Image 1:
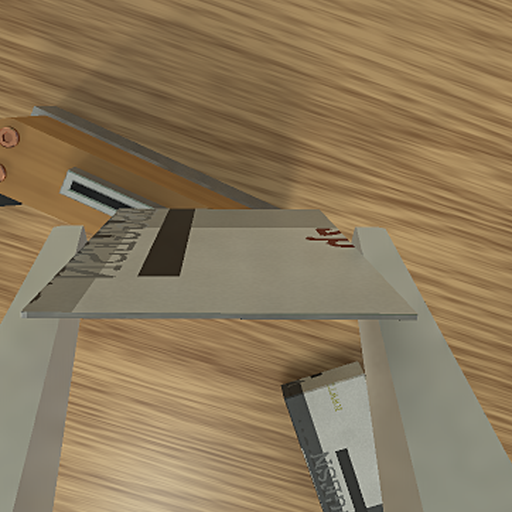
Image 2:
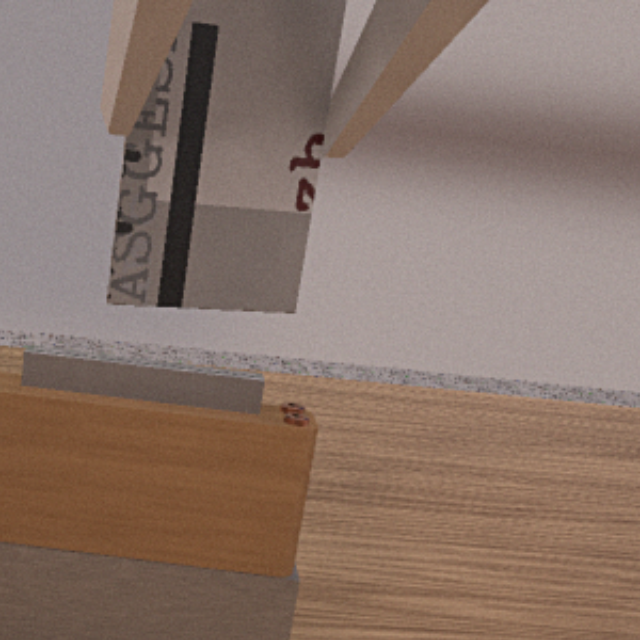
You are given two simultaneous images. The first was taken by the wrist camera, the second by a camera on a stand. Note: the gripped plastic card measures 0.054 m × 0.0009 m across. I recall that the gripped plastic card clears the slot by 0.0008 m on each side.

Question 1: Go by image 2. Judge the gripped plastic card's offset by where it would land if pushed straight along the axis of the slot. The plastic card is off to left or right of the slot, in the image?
Right
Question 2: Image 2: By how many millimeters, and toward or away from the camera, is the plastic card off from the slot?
13.3 mm away from the camera.
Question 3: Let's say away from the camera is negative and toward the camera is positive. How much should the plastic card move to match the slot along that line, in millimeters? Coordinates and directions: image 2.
+13.3 mm
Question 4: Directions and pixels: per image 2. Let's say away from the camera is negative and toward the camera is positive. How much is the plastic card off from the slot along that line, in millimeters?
-13.3 mm
